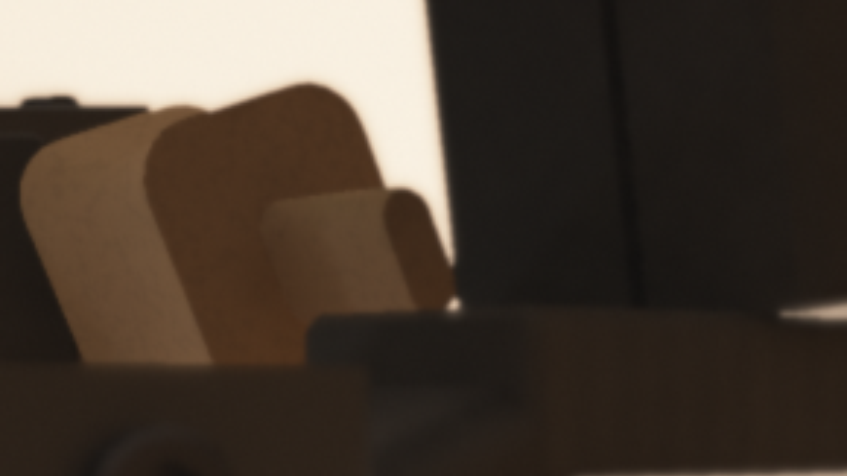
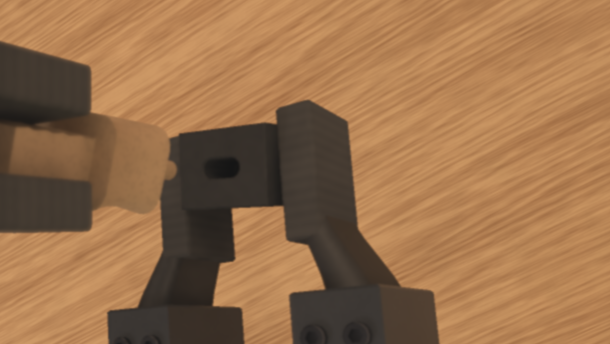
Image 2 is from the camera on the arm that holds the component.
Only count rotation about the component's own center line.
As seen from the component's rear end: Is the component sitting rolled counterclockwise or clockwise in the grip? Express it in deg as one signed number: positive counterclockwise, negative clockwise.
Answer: -16
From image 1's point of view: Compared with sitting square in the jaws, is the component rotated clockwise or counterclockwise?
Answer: counterclockwise
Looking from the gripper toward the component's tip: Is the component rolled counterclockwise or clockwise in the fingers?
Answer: clockwise
